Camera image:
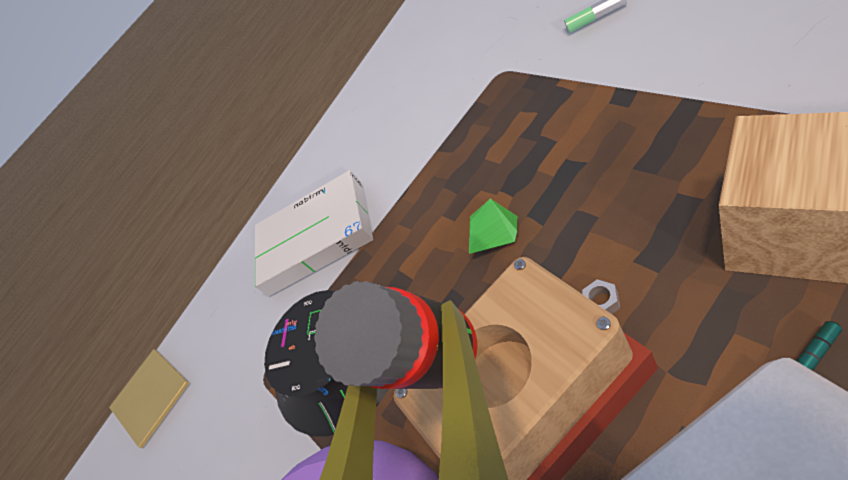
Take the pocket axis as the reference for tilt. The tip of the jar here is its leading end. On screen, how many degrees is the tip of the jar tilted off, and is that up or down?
18°, up

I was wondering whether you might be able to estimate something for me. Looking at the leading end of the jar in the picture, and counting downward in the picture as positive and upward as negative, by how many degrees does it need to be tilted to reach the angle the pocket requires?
+18°

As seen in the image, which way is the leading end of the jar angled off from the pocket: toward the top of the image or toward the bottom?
top

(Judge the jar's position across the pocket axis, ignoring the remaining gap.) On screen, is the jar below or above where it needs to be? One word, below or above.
below

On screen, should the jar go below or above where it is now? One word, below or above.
above

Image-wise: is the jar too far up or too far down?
Too far down
